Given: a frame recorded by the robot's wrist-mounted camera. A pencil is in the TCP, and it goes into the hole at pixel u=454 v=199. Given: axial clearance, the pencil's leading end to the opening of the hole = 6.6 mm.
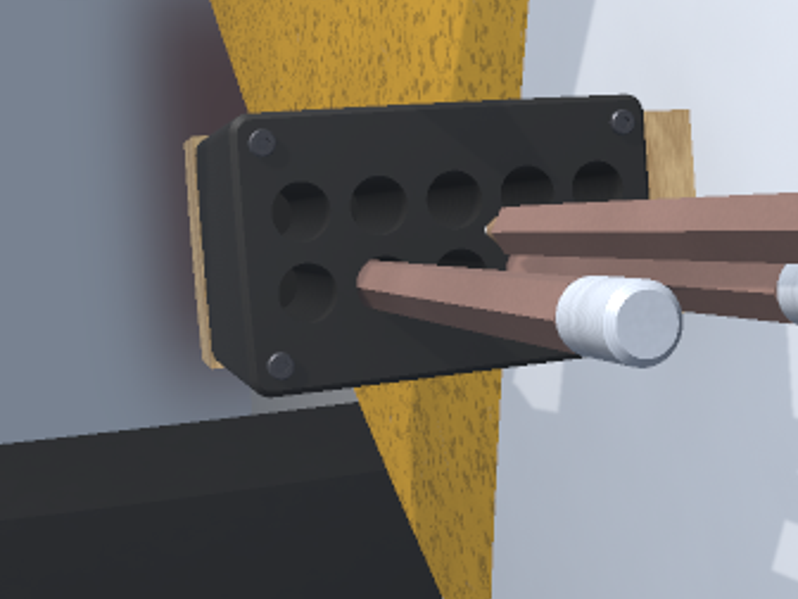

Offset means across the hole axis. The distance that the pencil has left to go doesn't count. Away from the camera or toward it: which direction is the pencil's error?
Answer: Away from the camera.
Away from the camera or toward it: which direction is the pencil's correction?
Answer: Toward the camera.
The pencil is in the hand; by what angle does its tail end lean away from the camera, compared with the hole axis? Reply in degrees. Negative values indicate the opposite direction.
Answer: 3
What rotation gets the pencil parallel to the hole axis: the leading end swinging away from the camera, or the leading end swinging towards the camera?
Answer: away
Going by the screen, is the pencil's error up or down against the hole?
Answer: The error is down on the screen.
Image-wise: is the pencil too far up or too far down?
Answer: Too far down
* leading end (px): (486, 230)
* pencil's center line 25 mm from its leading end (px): (544, 229)
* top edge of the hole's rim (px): (453, 170)
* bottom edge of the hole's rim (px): (456, 229)
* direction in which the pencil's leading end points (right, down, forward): [-0.53, 0.00, 0.85]
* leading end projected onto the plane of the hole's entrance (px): (474, 230)
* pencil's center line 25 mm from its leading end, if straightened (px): (536, 230)
